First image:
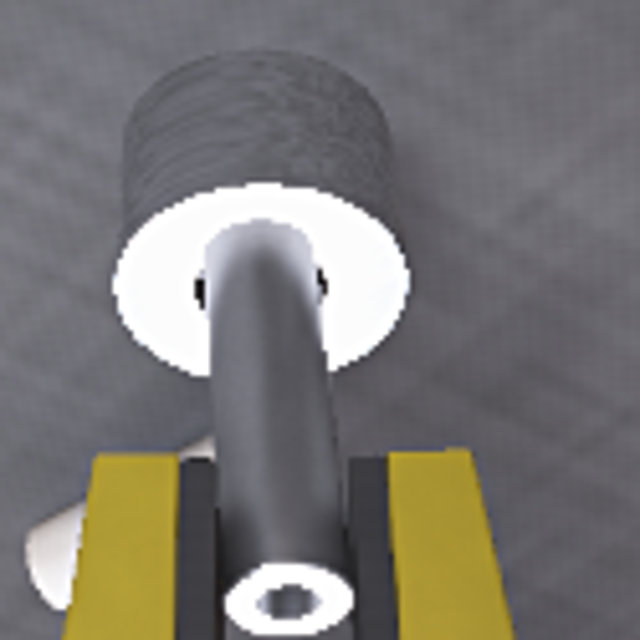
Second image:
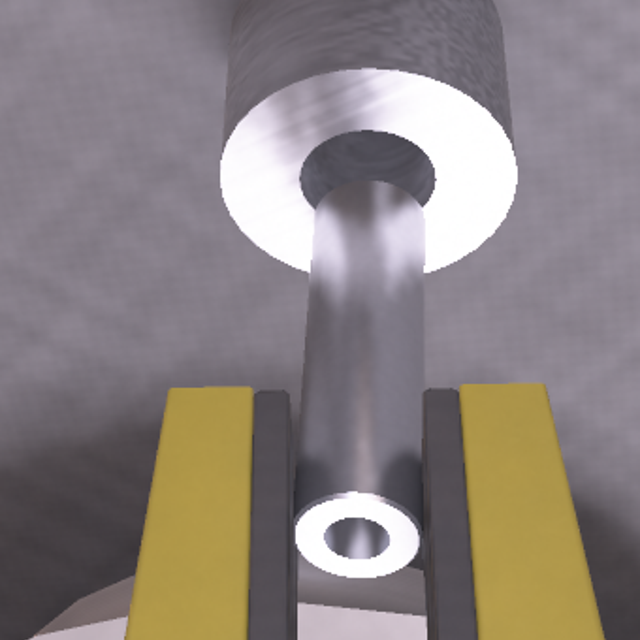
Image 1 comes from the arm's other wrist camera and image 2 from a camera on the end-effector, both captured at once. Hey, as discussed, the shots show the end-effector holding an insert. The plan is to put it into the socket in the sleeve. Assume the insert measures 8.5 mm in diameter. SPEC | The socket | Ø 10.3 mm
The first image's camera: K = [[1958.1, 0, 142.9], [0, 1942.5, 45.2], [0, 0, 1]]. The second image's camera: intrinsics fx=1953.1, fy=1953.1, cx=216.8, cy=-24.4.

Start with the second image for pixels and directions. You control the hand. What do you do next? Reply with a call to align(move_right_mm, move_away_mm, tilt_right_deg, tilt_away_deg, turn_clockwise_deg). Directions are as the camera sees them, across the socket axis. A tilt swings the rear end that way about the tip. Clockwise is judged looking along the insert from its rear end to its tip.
align(-0.1, -4.0, 2, 2, 0)
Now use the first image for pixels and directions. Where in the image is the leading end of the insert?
(258,256)
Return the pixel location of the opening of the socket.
(260,289)
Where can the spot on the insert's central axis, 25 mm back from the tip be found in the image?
(283,542)
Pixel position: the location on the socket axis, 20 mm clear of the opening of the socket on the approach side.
(268,503)
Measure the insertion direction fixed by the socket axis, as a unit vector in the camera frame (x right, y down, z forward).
[0.02, -0.65, 0.76]
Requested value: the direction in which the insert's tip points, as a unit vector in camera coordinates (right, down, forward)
[-0.02, -0.68, 0.74]
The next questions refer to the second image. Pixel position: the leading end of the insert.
(369,221)
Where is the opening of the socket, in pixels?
(367,180)
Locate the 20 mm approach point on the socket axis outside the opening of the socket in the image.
(371,389)
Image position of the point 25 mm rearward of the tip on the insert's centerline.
(359,483)
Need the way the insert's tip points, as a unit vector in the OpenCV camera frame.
[0.09, -0.59, 0.80]
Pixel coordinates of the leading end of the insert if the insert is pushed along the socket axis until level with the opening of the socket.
(369,217)
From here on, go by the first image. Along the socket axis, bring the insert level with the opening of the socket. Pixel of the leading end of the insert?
(258,252)
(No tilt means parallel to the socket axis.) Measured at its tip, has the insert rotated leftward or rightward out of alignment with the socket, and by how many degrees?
Leftward, 2.2°
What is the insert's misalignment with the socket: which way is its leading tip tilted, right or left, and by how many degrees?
Left, 2.2 degrees
